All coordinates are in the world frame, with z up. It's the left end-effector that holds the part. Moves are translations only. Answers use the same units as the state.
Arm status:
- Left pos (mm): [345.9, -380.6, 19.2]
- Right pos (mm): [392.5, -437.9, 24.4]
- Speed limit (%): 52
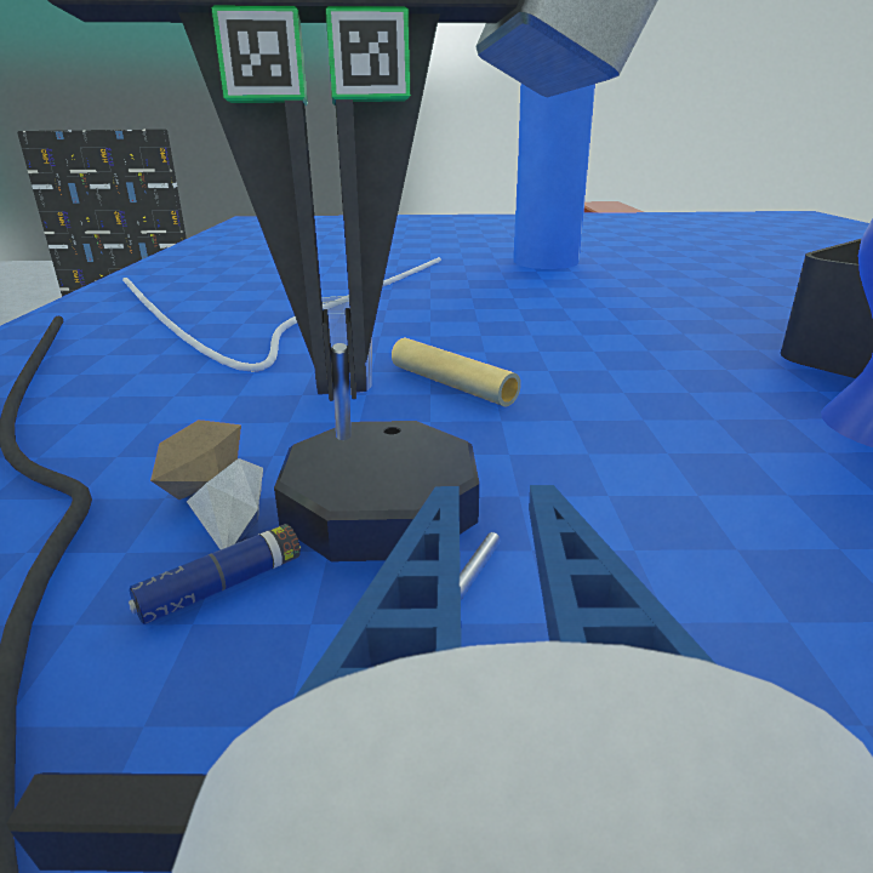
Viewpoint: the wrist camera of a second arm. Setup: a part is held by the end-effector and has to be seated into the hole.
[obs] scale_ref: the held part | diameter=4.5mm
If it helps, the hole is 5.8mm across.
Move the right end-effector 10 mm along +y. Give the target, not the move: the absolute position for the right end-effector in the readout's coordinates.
[392.5, -427.9, 24.4]
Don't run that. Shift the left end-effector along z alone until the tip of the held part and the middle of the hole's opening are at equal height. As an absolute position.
[345.9, -380.6, 3.4]
